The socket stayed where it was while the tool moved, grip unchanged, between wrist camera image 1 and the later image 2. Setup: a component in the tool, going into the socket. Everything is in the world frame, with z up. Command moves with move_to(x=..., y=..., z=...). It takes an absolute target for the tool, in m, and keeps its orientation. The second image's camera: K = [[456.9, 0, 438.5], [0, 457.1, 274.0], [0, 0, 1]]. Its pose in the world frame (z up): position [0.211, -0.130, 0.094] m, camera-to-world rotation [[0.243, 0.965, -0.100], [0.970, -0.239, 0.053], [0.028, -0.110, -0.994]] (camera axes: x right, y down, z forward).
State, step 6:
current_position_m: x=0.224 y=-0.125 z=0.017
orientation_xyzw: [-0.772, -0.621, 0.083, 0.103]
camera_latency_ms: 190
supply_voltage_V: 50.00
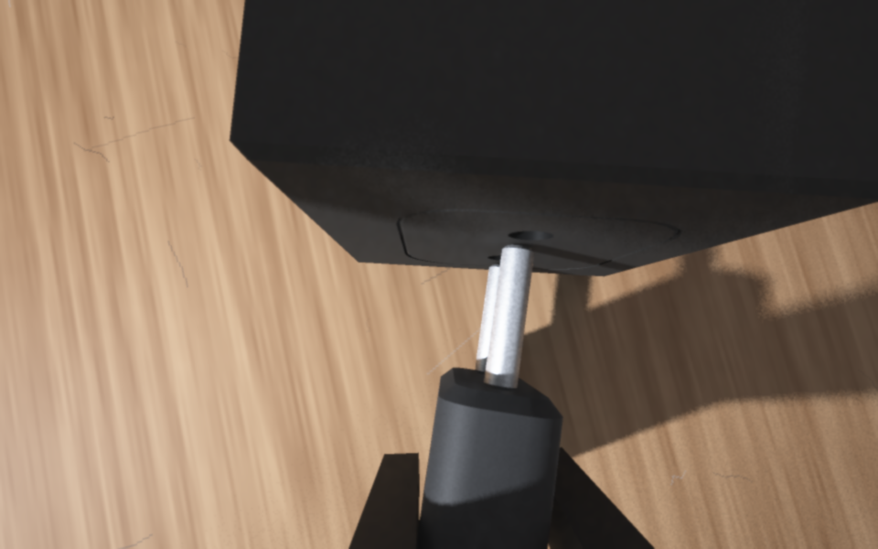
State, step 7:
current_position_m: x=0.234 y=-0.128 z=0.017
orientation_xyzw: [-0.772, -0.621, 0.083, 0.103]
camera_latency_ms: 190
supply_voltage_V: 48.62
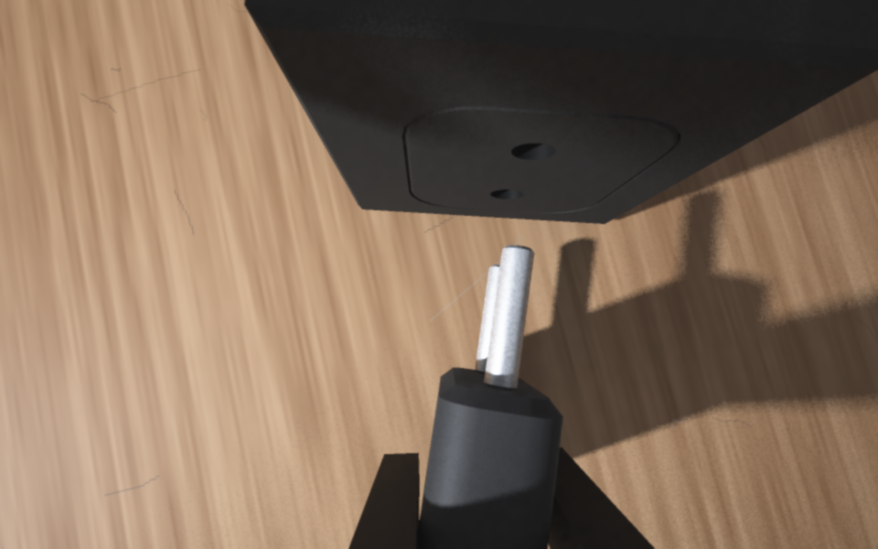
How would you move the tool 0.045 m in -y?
move_to(x=0.234, y=-0.173, z=0.017)
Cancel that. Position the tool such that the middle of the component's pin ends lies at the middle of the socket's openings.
move_to(x=0.223, y=-0.125, z=0.023)
